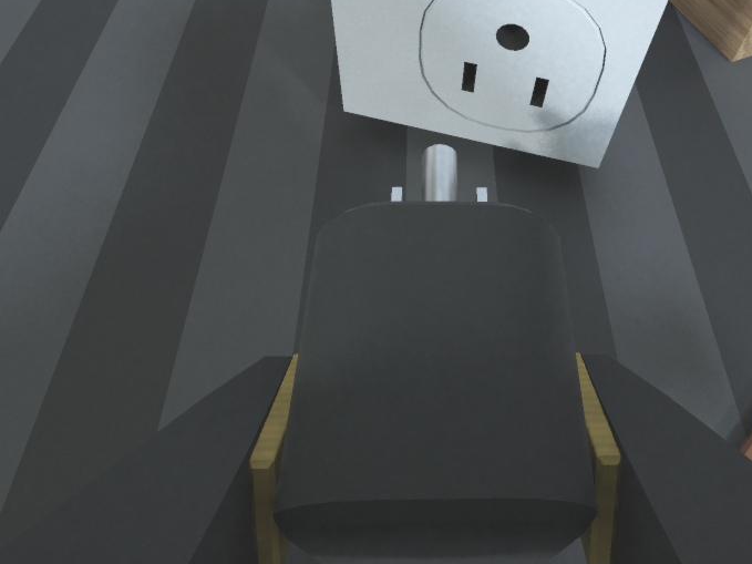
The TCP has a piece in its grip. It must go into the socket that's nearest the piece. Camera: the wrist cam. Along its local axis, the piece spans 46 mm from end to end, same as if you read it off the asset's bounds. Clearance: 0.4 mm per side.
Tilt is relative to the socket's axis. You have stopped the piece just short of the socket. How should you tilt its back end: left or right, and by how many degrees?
Left, 14°
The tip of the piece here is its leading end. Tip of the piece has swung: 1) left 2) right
1
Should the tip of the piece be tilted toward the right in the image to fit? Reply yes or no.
yes
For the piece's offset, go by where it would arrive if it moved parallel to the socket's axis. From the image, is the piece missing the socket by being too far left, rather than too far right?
Yes
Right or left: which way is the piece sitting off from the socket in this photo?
left
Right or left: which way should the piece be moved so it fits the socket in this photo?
right
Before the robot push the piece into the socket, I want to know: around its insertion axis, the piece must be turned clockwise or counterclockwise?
Clockwise
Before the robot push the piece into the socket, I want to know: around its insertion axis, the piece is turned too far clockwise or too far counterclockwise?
Too far counterclockwise
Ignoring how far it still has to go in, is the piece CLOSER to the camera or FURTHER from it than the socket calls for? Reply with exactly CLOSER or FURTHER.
FURTHER
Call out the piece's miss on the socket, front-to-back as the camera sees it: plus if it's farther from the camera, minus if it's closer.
+2.8 mm
